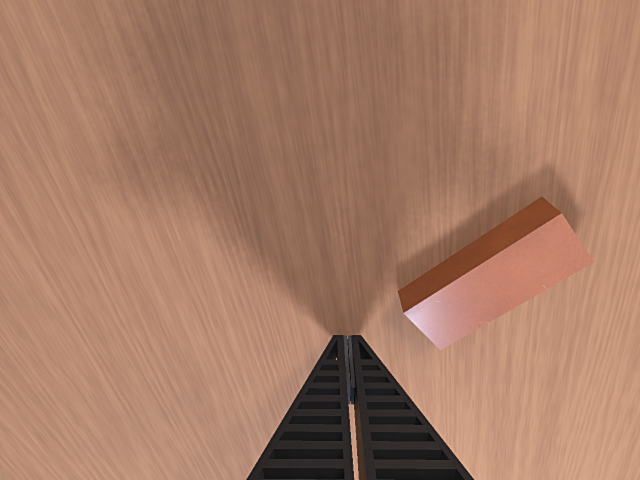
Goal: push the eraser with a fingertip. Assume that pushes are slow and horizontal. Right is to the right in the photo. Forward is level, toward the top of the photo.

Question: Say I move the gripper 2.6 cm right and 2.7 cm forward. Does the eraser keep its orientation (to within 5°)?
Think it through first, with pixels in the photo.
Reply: The push goes from [346, 343] to [418, 290].
In the photo, it goes mostly right.
The center of mass is at [488, 277].
The push's line passes above the center of mass.
Pushing right, above the center of mass, turns it clockwise.
Answer: No.

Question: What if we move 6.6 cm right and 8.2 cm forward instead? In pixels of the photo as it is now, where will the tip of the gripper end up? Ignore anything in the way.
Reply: [572, 144]

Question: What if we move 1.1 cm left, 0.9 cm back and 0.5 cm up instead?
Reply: [319, 368]

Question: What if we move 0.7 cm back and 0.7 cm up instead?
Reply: [347, 367]

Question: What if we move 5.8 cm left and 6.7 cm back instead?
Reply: [222, 445]

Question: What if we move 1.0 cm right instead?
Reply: [372, 343]
